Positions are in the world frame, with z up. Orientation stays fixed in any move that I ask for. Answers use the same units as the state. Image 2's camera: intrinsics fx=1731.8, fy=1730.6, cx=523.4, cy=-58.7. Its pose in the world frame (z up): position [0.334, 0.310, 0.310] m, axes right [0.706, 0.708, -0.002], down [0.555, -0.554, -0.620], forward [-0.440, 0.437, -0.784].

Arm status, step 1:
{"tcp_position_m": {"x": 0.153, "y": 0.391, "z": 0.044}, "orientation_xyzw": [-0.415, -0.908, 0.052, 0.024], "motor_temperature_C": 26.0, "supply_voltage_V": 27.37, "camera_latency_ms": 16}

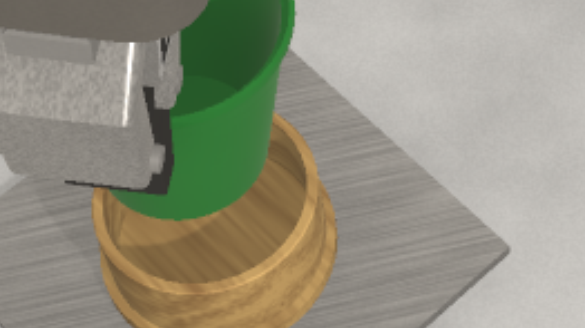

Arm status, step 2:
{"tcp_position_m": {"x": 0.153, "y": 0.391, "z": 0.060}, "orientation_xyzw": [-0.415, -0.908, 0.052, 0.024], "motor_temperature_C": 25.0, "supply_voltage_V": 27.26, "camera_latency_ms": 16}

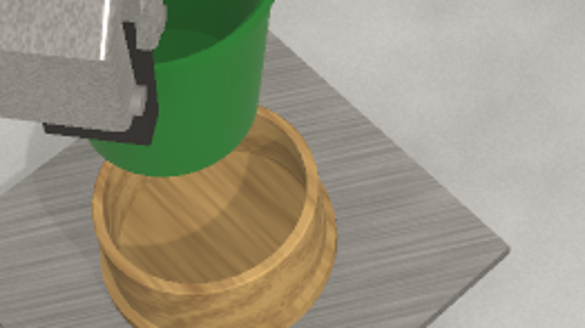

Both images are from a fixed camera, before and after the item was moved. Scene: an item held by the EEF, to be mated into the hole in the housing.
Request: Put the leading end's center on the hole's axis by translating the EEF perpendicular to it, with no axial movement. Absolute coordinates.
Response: {"x": 0.157, "y": 0.391, "z": 0.060}

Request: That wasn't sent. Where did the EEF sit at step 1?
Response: {"x": 0.153, "y": 0.391, "z": 0.044}
